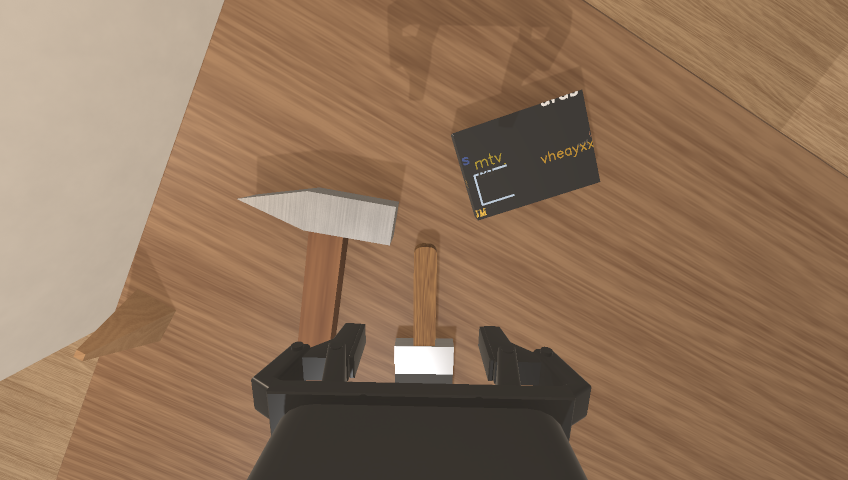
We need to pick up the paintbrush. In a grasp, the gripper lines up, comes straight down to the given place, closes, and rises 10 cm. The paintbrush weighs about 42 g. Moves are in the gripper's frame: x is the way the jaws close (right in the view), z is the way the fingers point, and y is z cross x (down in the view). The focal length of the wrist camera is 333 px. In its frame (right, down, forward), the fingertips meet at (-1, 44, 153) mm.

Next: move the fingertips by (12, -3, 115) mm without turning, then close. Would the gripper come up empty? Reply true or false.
false

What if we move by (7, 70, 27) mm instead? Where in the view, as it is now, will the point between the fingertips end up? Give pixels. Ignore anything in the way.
(433, 417)

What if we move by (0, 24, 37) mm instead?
(422, 338)

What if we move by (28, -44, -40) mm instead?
(511, 277)
